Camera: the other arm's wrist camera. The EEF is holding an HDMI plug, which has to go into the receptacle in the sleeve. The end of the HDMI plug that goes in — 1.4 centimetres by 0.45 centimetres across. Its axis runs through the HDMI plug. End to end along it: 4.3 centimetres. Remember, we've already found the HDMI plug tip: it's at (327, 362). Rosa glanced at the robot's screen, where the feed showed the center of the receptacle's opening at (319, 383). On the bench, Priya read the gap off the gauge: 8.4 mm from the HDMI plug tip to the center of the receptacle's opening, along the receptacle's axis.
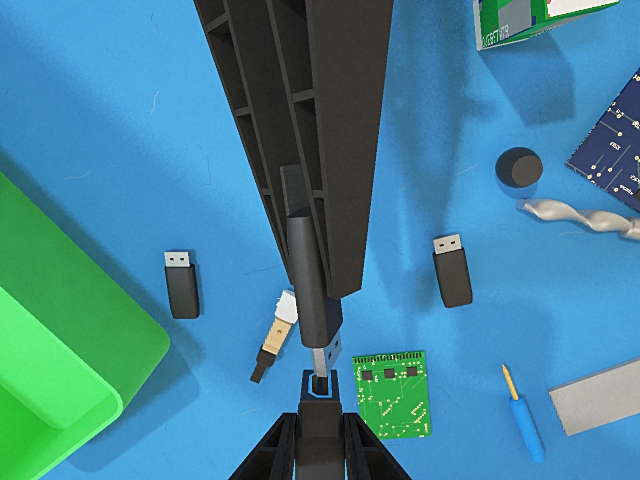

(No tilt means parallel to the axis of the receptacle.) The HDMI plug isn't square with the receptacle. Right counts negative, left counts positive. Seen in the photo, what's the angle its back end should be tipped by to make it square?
-6.6°
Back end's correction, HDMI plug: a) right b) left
a
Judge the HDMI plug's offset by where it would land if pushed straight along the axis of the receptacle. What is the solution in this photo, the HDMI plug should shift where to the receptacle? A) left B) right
A
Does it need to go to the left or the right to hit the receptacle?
left
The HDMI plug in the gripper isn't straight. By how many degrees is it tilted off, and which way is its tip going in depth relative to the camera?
7.3°, tip away from the camera
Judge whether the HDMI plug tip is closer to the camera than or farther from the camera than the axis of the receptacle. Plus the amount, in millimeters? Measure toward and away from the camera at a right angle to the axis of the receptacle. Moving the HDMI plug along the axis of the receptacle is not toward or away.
5 mm closer
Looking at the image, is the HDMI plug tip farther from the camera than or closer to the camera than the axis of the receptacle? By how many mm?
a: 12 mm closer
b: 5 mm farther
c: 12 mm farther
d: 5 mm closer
d
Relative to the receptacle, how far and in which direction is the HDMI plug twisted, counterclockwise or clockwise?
It's twisted 19.6° clockwise.
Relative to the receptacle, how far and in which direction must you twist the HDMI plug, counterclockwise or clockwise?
Twist it 19.6° counterclockwise.
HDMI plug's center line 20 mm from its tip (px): (318, 295)
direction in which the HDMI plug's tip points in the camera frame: [0.12, 0.96, 0.24]
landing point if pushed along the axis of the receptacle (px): (327, 391)
